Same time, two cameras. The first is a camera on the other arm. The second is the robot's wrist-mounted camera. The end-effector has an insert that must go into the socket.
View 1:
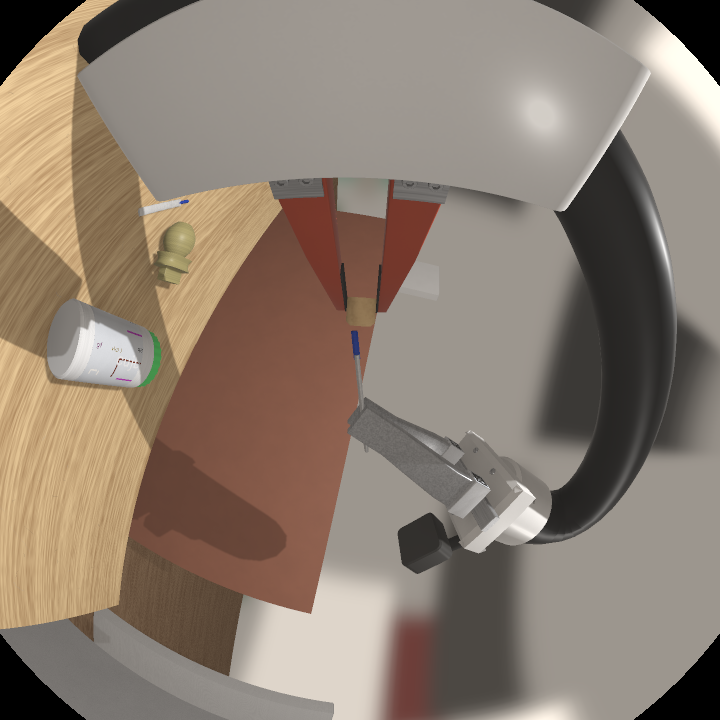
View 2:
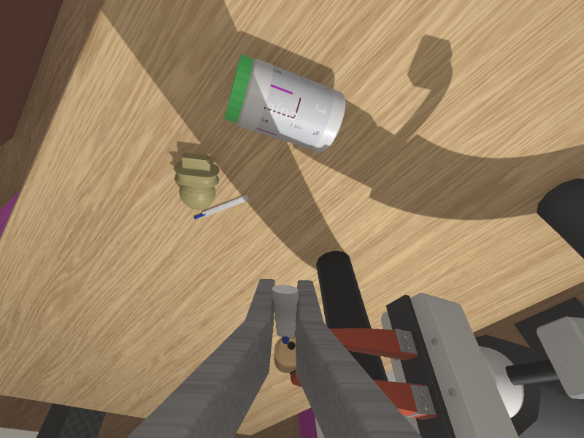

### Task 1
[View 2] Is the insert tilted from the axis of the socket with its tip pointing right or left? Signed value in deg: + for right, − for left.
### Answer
+2

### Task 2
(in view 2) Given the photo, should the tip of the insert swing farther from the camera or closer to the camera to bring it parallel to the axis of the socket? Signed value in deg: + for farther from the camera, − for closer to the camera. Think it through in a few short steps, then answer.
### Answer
If it were straight, the insert would be seen about 20° from end-on
It's seen about 11° from end-on
Its rear end leans 20 - 11 = 9° closer to the camera, so its tip points farther from the camera
So: -9

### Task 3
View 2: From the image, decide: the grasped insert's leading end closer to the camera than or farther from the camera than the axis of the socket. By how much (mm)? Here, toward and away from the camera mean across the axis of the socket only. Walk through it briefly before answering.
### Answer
View 2: tip at (285, 340), socket at (291, 345)
View 1: tip at (354, 330), socket at (357, 325)
Let g be the gap along the axis, d the offset away from view 2's camera, and s the offset to the right in view 2
s ≈ -3.7 mm
In view 2 it looks 2.2 mm out along the axis: 0.33 g + 0.94 d + 0.03 s = 2.2
In view 1 it looks 3.7 mm out along the axis: 1.0 g + 0.01 d + 0.04 s = 3.7
Solving: g = 3.8 mm, d = 1.1 mm
So: Farther, 1.1 mm
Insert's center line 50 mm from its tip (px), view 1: (361, 405)
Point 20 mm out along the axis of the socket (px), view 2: (293, 332)
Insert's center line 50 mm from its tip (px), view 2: (285, 316)
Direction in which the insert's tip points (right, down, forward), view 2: [-0.01, 0.54, 0.84]
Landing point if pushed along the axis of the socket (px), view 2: (285, 342)
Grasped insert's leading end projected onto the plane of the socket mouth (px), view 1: (354, 324)

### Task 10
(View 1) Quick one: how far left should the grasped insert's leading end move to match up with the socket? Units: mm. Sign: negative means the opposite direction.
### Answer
-1.6

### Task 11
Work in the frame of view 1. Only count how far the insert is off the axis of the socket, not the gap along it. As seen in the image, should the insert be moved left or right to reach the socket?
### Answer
Right

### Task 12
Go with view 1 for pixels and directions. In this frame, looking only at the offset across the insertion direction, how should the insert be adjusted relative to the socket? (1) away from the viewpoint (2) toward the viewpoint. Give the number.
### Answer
2

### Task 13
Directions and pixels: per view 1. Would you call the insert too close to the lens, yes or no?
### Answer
No

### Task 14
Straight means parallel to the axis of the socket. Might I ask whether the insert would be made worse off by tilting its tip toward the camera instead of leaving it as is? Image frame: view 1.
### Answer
Yes

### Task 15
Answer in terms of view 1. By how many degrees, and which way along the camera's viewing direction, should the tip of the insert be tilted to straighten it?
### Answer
3° away from the camera
